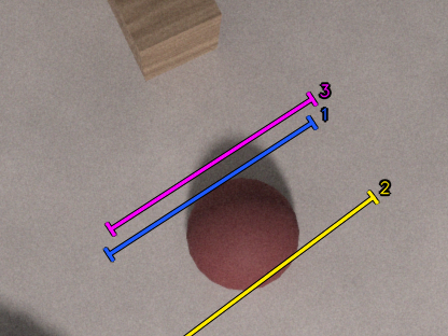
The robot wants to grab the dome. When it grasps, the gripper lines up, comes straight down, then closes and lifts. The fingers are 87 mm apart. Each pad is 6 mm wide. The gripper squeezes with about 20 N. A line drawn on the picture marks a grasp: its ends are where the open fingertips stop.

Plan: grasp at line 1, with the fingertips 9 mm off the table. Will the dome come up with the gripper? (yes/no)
no
